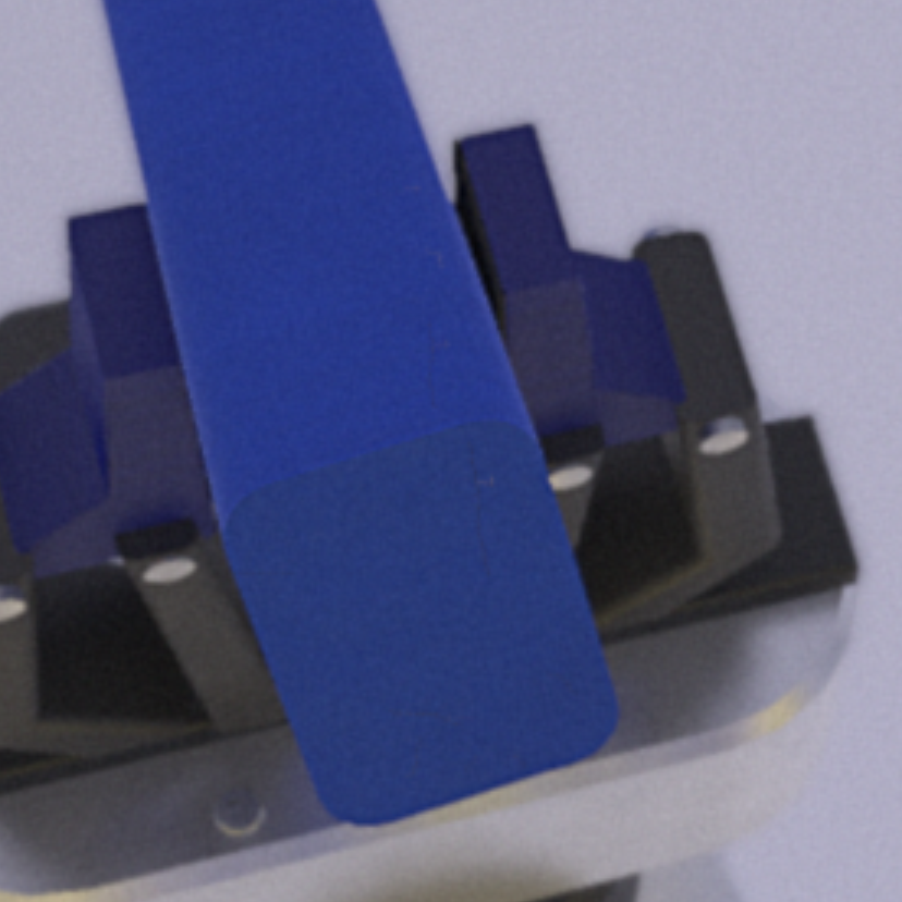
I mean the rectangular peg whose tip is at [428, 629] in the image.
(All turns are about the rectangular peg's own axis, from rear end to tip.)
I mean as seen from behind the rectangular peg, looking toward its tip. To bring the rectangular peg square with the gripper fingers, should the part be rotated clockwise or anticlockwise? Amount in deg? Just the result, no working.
6° anticlockwise
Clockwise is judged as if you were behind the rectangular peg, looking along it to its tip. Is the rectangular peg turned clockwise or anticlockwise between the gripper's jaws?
clockwise
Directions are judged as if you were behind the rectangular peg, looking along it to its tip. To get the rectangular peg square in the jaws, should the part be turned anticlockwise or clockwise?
anticlockwise
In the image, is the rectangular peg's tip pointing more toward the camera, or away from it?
toward
